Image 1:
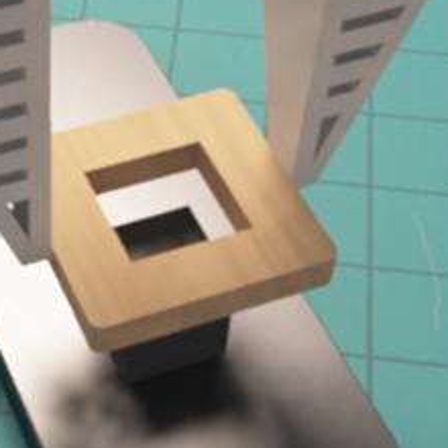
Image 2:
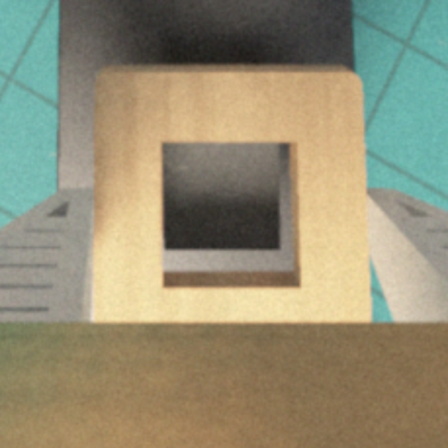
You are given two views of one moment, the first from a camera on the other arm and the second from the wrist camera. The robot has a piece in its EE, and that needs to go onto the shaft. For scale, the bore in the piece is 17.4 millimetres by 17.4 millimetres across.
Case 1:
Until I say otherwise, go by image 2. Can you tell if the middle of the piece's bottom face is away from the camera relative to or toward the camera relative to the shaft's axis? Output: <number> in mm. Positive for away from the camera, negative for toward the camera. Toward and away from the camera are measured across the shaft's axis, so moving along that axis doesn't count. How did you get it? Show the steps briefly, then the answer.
Image 2: leading end at (225, 200), shaft at (221, 188)
Image 1: leading end at (164, 227), shaft at (159, 258)
Let g be the gap along the axis, d the offset away from image 2's camera, and s the offset to the right in image 2
s ≈ 0.0 mm
In image 2 it looks 1.5 mm out along the axis: 0.29 g + 0.96 d = 1.5
In image 1 it looks 4.3 mm out along the axis: 0.66 g + 0.53 d - 0.54 s = 4.3
Solving: g = 6.9 mm, d = -0.5 mm
Answer: -0.5
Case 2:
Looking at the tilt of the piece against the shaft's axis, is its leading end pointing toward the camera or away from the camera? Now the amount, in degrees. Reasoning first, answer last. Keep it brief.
If it were straight, the piece would be seen about 17° from end-on
It's seen about 17° from end-on
Its rear end leans 17 - 17 = 0°
Answer: 0 degrees
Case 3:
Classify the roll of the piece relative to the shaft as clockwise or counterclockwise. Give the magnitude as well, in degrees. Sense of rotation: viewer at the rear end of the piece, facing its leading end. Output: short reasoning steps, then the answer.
Across its leading end, its midline runs from (95, 200) to (356, 200)
Matched to the shaft, that would run from (95, 200) to (356, 200)
So it's rolled about 0°
Answer: 0 degrees
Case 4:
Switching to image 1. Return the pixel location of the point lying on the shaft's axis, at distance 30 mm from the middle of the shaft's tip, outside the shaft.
(171, 100)
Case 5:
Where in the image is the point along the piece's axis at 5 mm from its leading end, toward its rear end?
(166, 202)
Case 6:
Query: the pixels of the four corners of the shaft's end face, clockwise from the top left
(85, 233), (188, 204), (236, 283), (128, 316)
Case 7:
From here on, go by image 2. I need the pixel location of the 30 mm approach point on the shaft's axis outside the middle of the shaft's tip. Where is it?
(250, 271)
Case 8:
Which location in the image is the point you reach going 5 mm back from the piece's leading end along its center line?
(229, 212)
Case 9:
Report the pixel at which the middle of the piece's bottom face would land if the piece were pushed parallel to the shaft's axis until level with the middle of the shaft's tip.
(220, 185)
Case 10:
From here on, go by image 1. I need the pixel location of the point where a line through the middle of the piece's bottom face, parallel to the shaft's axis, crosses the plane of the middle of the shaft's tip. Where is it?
(161, 260)
